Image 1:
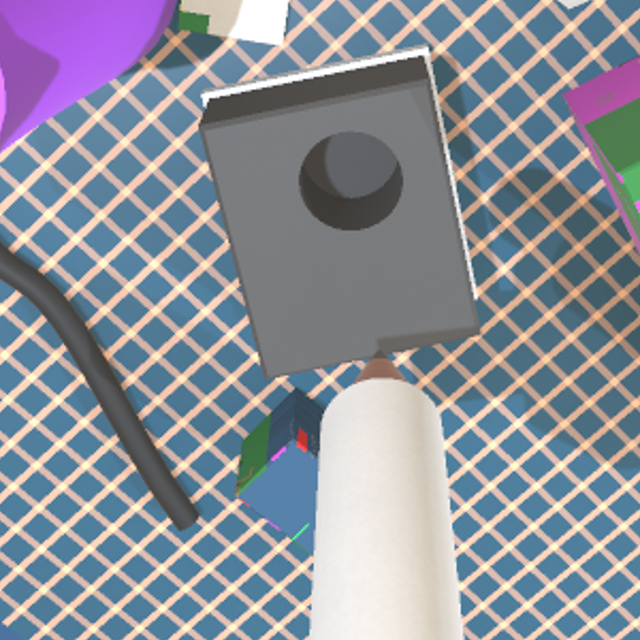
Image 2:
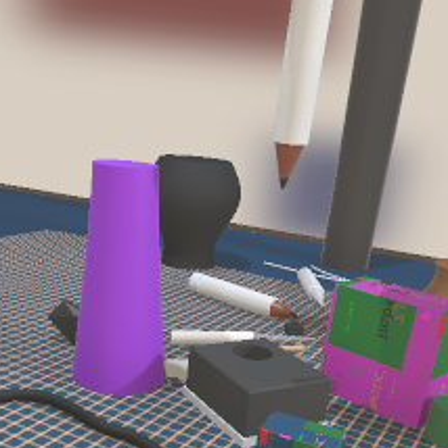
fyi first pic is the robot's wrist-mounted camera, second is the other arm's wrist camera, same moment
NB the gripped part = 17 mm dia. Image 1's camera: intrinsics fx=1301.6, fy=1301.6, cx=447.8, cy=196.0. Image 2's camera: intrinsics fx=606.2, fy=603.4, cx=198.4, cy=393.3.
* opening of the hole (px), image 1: (351, 181)
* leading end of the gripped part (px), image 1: (379, 355)
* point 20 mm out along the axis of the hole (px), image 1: (352, 210)
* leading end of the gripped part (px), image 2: (282, 188)
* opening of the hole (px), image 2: (252, 352)
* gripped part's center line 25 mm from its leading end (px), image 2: (291, 133)
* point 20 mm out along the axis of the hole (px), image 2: (257, 317)
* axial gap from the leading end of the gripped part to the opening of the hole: 87.0 mm
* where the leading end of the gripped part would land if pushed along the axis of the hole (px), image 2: (259, 352)
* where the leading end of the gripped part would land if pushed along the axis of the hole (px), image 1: (367, 186)
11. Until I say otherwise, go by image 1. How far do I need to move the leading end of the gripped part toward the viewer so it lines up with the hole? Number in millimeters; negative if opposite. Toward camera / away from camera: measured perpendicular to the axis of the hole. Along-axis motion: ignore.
1.3
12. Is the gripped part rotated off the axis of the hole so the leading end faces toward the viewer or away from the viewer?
toward
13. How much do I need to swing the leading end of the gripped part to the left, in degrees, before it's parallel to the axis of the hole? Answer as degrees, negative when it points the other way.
1
